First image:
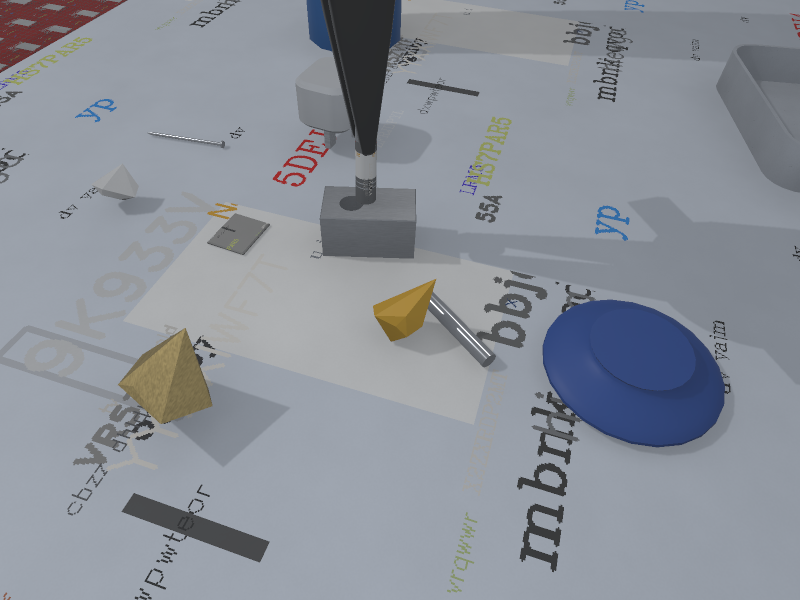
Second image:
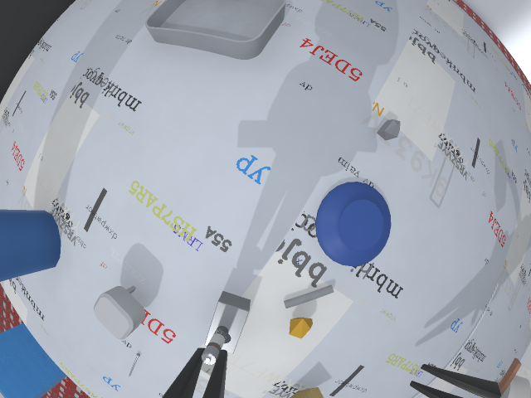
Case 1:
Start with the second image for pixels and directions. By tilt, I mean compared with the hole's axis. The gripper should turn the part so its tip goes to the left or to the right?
So the tip goes to the left.

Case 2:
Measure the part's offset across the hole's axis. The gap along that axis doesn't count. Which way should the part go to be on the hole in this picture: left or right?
right

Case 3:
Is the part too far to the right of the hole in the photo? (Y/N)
N

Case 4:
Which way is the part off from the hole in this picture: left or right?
left

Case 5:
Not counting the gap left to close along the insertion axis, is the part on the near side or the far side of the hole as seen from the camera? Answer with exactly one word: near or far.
near
